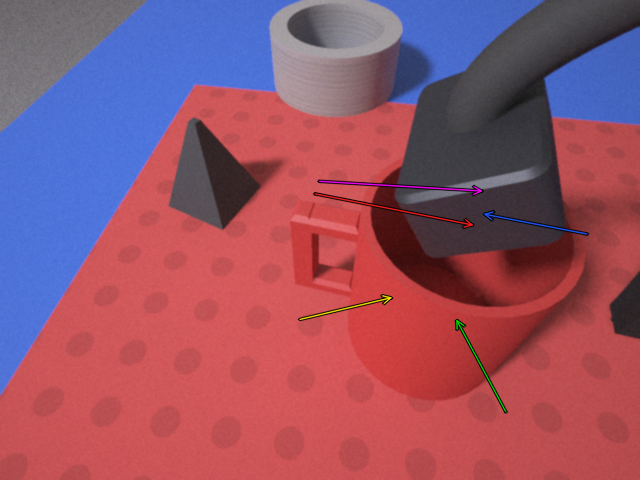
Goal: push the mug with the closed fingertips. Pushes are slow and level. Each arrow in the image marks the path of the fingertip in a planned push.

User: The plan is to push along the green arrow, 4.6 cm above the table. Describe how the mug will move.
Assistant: It slides along with almost no turn.
